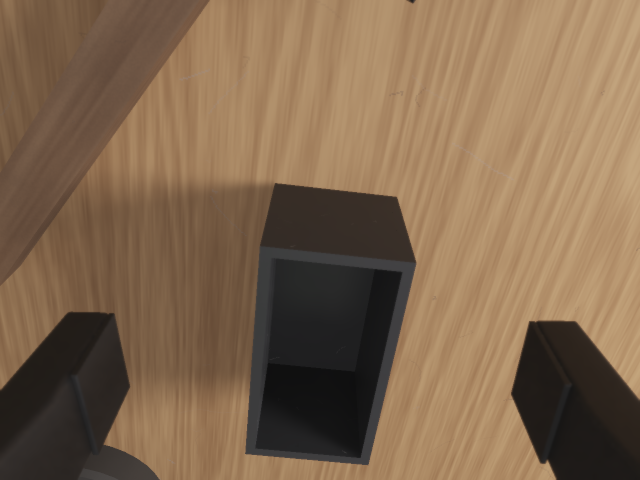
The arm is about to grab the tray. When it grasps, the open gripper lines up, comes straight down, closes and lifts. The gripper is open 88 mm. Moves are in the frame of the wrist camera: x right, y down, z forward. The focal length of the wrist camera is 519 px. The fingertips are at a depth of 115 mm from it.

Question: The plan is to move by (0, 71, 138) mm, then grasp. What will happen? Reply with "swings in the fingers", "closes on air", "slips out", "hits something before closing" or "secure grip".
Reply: closes on air

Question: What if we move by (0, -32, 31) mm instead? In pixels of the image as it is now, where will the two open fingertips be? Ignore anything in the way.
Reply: (164, 215) and (477, 220)

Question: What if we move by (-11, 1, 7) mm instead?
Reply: (89, 348) and (463, 355)

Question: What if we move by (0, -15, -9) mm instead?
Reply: (106, 285) and (536, 292)

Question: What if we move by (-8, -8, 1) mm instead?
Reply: (88, 316) and (481, 324)

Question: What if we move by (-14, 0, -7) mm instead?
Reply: (44, 358) and (467, 366)

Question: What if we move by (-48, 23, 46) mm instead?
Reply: (22, 394) and (305, 400)

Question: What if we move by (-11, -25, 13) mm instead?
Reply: (99, 237) and (455, 244)
